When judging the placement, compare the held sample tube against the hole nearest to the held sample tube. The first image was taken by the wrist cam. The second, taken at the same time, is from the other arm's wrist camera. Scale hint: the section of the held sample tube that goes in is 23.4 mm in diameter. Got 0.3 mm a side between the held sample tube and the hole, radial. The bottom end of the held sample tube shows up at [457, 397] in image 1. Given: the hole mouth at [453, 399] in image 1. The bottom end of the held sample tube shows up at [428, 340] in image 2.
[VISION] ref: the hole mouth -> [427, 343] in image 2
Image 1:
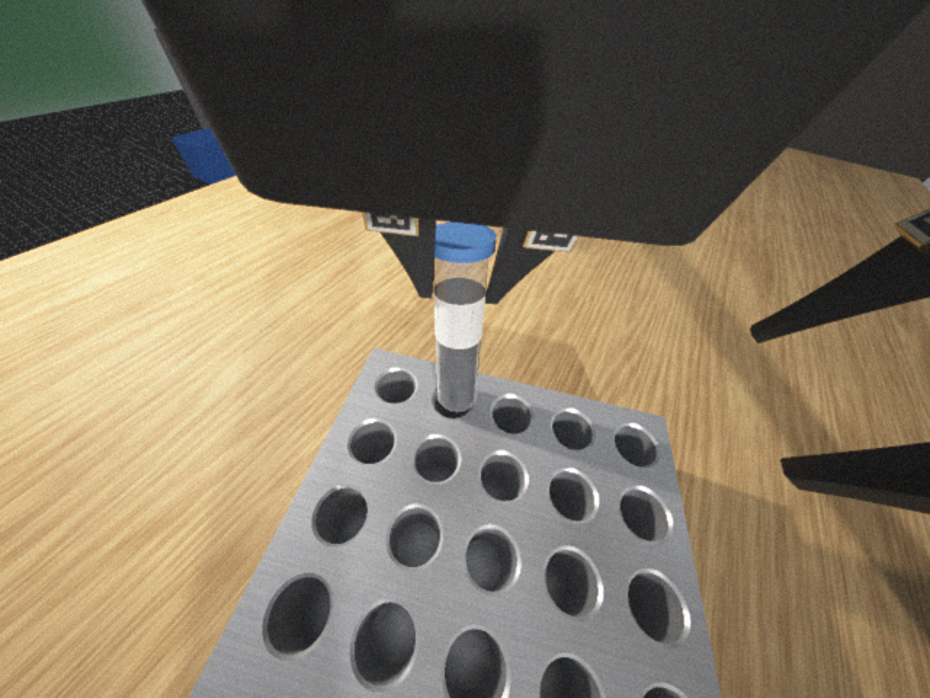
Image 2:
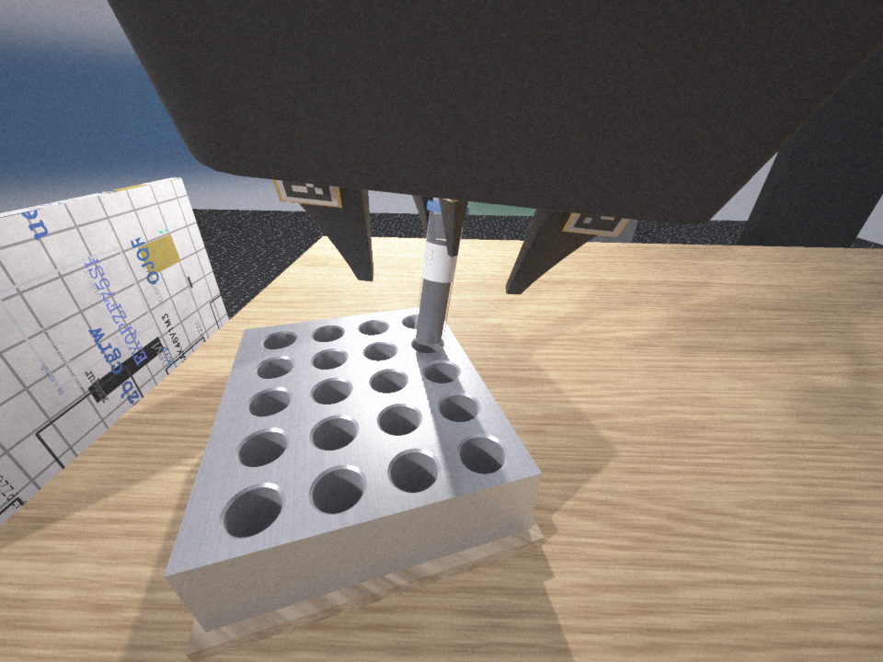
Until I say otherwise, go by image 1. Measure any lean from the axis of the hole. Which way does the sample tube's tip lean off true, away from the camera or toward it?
Toward
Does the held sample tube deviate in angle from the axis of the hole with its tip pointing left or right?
right
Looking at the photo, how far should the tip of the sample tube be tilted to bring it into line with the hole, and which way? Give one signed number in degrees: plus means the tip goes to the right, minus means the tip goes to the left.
-4°
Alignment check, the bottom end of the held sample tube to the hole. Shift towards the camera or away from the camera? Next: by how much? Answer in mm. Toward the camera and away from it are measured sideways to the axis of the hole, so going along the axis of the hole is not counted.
0.6 mm away
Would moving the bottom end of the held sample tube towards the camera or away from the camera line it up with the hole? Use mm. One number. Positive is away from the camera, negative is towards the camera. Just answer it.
0.6
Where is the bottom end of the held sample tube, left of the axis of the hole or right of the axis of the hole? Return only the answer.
right
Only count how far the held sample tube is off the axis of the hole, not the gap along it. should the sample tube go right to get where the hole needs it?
no
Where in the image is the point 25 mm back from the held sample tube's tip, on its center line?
[458, 367]
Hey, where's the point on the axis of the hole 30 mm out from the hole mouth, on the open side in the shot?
[456, 372]
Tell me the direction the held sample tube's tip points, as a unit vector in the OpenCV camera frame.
[-0.02, 0.76, 0.65]
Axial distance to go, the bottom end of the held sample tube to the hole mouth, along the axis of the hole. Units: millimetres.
4.7 mm
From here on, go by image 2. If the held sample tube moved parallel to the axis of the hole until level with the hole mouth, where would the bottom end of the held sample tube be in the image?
[428, 345]
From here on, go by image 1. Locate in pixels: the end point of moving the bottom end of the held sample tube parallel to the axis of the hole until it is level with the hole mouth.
[456, 400]
